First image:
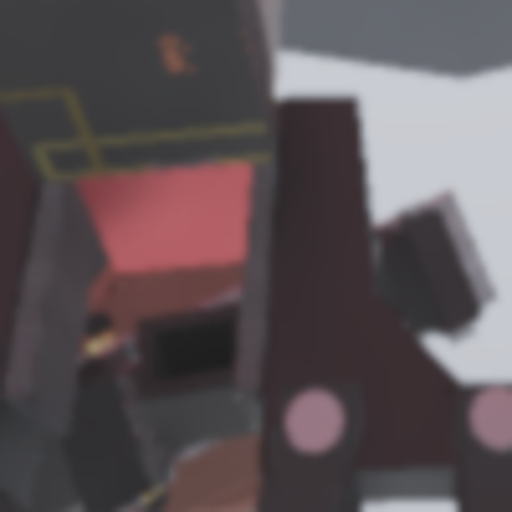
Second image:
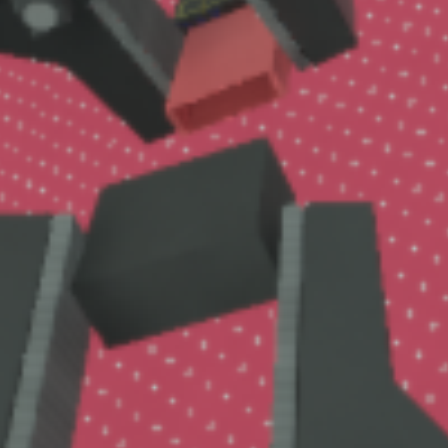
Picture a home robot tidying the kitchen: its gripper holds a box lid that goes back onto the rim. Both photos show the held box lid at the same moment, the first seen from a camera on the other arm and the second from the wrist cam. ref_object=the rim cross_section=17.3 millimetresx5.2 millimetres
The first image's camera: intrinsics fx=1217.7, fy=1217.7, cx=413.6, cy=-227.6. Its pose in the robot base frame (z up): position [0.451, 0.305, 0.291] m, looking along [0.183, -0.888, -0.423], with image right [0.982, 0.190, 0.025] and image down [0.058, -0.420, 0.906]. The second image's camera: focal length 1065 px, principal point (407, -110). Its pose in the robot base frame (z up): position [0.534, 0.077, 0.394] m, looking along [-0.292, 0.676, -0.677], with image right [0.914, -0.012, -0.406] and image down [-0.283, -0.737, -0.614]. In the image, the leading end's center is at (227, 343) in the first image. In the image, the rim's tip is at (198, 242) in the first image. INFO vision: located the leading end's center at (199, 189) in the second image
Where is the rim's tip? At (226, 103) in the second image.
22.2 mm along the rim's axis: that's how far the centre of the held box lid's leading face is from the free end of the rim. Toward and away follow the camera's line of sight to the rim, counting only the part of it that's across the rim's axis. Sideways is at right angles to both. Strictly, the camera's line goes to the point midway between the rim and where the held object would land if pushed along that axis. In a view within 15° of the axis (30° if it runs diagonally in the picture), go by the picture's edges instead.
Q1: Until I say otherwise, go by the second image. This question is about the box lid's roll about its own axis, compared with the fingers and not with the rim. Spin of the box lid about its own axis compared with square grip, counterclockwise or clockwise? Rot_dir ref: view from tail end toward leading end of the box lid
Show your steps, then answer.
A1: Across its leading end, its midline runs from (118, 214) to (281, 164)
Square in the fingers, that would run from (111, 195) to (287, 184)
So it's rolled about 17° counterclockwise
So: Counterclockwise
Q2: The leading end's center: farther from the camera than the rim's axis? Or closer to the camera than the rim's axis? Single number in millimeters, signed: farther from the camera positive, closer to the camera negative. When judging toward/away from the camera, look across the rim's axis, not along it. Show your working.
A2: The second image: leading end at (199, 189), rim at (226, 103)
The first image: leading end at (227, 343), rim at (198, 242)
Let g be the gap along the axis, d the offset away from the second image's camera, and s the offset to the right in the second image
s ≈ -1.1 mm
In the second image it looks 11.1 mm out along the axis: 0.56 g + 0.83 d + 0.01 s = 11.1
In the first image it looks 12.2 mm out along the axis: 0.48 g - 0.84 d - 0.26 s = 12.2
Solving: g = 22.1 mm, d = -1.5 mm
So: -1.5
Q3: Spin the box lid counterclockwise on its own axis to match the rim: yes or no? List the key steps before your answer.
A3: Across its leading end, its midline runs from (118, 214) to (281, 164)
Matched to the rim, that would run from (121, 220) to (278, 158)
So it's rolled about 5° clockwise
So: Yes
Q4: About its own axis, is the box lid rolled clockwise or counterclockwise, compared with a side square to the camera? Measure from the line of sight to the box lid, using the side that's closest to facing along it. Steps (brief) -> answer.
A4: Across its leading end, its midline runs from (118, 214) to (281, 164)
Square to the camera, that would run from (110, 176) to (286, 202)
So it's rolled about 31° counterclockwise
So: Counterclockwise
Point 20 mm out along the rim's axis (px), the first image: (224, 319)
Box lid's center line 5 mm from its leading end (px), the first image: (232, 358)
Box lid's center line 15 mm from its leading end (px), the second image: (182, 276)
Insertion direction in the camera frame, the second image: [-0.04, -0.38, 0.93]
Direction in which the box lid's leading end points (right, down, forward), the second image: [-0.05, -0.40, 0.92]
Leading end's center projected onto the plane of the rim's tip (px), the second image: (220, 92)
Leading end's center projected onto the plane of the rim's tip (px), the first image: (198, 258)
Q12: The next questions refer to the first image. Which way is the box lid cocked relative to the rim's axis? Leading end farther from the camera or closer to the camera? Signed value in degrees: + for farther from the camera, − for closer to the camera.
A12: -1
